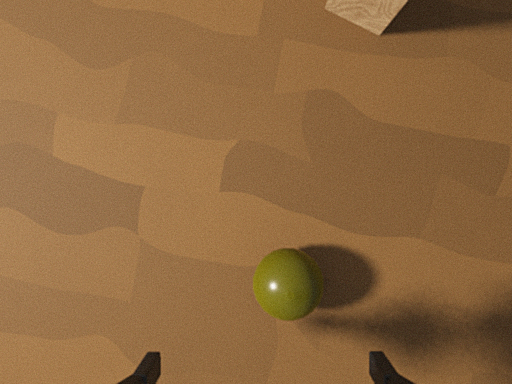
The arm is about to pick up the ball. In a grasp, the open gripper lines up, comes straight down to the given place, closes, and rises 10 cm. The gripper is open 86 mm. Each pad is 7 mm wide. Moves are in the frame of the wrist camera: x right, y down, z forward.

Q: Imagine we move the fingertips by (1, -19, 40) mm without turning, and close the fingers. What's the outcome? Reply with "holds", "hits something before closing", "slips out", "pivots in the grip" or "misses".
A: holds
